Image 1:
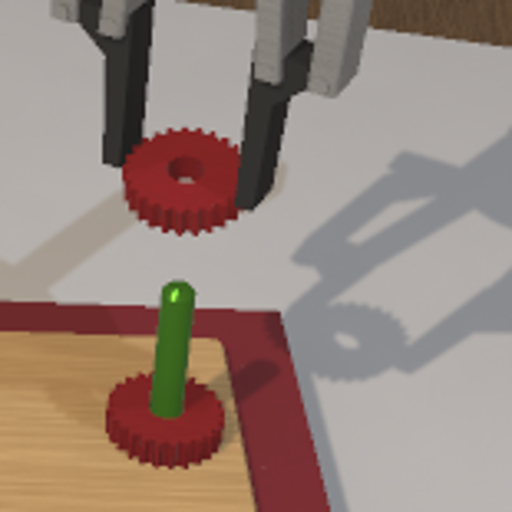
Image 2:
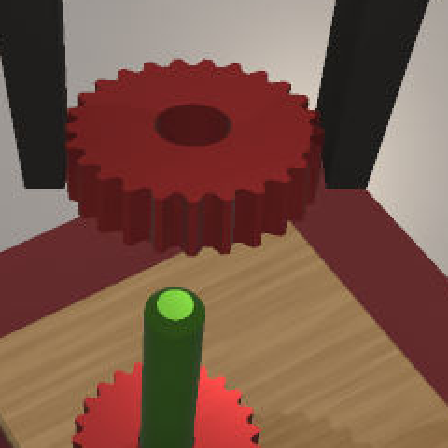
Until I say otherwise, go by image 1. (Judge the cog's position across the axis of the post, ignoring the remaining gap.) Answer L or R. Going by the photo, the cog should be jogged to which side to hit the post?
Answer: R
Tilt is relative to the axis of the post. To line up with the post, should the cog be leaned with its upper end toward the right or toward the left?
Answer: Its upper end should be leaned toward the right.
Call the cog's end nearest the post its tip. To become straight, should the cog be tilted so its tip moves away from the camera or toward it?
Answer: It should be tilted so its tip moves toward the camera.
